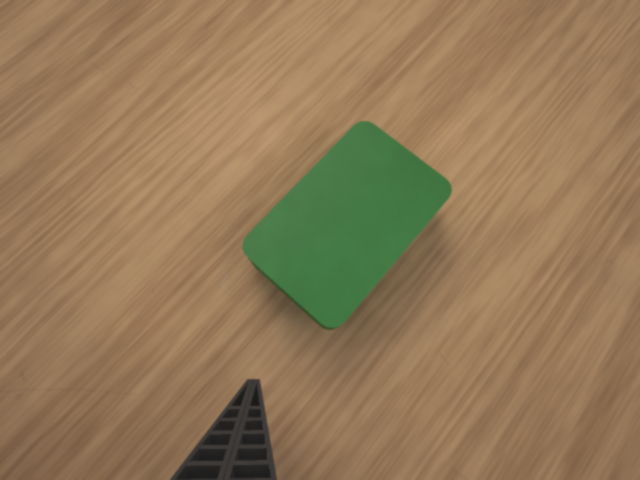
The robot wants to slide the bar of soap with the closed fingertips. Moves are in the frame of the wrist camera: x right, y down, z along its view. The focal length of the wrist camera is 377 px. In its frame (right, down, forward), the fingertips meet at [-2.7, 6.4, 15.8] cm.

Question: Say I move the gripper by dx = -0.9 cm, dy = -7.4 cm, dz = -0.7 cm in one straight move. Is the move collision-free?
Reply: Yes

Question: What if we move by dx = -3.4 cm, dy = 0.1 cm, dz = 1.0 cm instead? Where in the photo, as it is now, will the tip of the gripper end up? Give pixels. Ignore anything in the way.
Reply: [182, 386]

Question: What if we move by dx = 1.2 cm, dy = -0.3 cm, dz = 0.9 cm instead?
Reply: [284, 376]

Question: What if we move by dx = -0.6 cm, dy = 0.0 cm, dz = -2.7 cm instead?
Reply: [222, 424]

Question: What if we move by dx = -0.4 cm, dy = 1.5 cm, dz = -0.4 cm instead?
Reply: [243, 432]

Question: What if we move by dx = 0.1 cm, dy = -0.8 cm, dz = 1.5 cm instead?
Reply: [262, 362]
